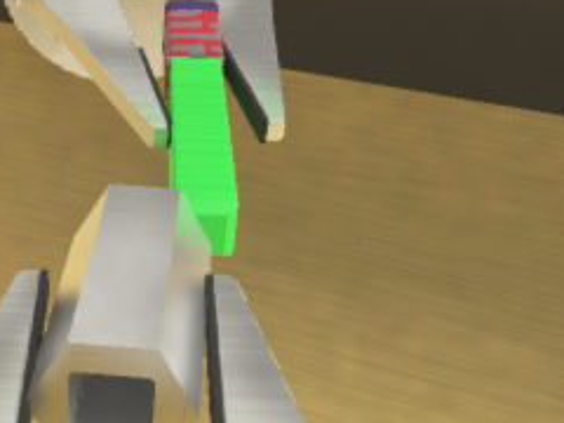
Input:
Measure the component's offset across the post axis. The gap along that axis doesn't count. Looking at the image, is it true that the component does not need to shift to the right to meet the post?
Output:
No
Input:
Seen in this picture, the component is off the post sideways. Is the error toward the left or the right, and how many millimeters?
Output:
Toward the left, 9.2 mm
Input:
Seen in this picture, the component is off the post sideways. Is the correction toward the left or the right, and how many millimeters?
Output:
Toward the right, 9.2 mm
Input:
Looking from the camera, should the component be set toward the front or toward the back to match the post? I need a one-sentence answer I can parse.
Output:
It should be set toward the back.
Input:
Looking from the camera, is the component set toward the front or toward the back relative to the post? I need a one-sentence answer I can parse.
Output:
It is set toward the front.
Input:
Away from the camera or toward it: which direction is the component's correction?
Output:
Away from the camera.
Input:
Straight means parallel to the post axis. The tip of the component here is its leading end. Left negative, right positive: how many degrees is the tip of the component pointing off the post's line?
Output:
4°
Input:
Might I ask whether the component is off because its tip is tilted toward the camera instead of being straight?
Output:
No
